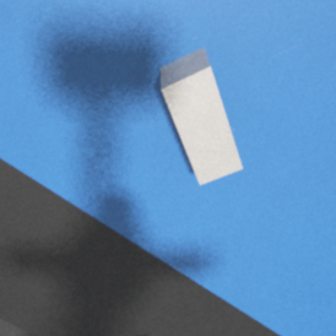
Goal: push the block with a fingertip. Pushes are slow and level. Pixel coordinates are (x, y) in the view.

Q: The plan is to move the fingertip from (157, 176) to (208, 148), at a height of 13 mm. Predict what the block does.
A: It slides, and turns counterclockwise by about 35° (seen from above).
